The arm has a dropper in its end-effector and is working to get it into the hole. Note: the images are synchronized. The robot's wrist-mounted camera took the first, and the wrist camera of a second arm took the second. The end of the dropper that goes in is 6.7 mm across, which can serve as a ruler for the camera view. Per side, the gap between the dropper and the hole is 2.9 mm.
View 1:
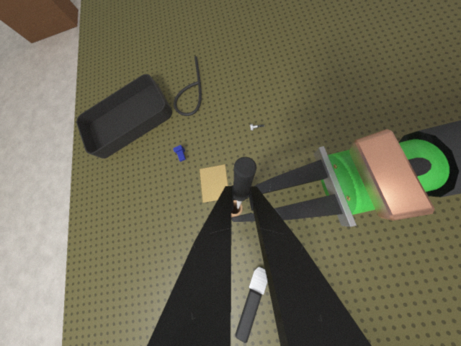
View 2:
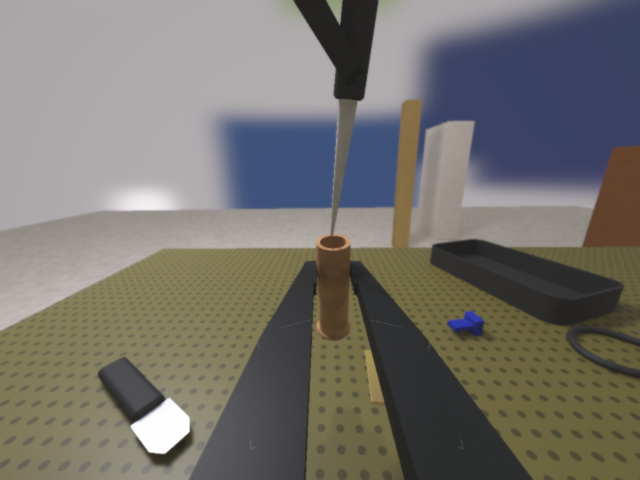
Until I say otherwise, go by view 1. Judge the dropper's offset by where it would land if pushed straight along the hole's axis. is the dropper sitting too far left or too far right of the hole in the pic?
too far right
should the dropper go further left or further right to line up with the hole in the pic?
further left
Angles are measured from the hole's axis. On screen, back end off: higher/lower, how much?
Higher, 7°
